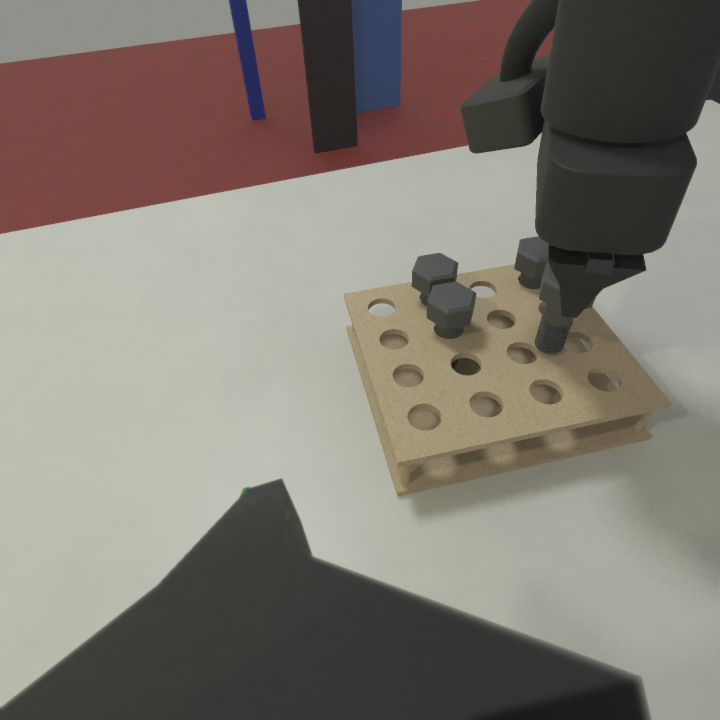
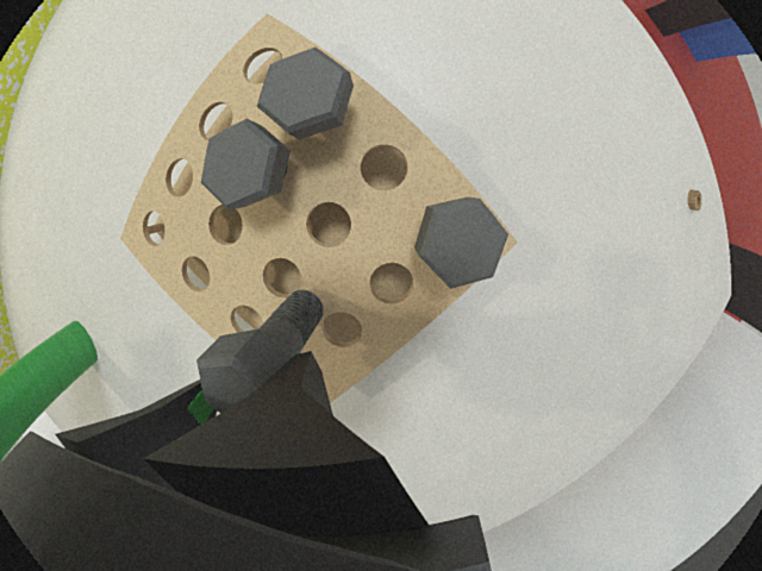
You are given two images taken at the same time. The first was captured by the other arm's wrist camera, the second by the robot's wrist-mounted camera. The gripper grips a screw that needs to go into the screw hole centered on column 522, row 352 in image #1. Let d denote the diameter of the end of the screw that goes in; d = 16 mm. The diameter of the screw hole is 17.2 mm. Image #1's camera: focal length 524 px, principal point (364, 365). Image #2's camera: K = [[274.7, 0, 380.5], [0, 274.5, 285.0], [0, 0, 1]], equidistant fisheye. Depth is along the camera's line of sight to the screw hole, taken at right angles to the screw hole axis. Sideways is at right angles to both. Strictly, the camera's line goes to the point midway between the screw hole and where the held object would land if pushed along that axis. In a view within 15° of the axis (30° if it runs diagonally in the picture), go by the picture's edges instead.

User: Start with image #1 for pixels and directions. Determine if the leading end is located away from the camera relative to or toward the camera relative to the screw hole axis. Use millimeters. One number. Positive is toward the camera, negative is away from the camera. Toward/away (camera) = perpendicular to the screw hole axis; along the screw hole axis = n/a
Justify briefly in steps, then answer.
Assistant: Image #1: leading end at (548, 344), screw hole at (522, 352)
Image #2: leading end at (305, 306), screw hole at (281, 278)
Let g be the gap along the axis, d the offset away from image #1's camera, and s the offset to the right in image #1
s ≈ 12.3 mm
In image #1 it looks 8.1 mm out along the axis: 0.72 g + 0.69 d - 0.02 s = 8.1
In image #2 it looks 1.2 mm out along the axis: 0.46 g - 0.76 d + 0.46 s = 1.2
Solving: g = 3.8 mm, d = 8.2 mm
Final answer: -8.2
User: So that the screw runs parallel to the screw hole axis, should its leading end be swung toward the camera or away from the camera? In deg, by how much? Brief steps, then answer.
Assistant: Leading end at (548, 344)
20 mm back along its center line: (556, 320)
If it were straight, that would be at (557, 317)
The difference has a component of 2.7 px toward the camera
At about 1.22 px/mm, that's 2.7 / 1.22 = 2.2 mm
Its back end leans asin(2.2 / 20) = 6° that way, so its leading end points away from the camera
Final answer: toward, 6°
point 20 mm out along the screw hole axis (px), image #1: (529, 326)
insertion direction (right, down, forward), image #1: [0.04, 0.68, 0.73]
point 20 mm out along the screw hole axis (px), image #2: (263, 297)
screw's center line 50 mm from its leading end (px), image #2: (243, 391)
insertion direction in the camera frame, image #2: [0.00, -0.35, 0.94]
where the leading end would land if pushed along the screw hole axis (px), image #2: (307, 303)
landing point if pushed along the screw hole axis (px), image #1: (547, 348)
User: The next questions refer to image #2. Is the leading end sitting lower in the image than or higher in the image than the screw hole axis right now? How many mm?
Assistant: lower, 10.8 mm
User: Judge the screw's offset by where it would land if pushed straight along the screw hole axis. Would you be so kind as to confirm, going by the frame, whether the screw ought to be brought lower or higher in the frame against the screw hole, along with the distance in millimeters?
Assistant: Higher, 10.8 mm
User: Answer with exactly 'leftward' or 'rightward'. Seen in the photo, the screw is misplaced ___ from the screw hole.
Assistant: rightward
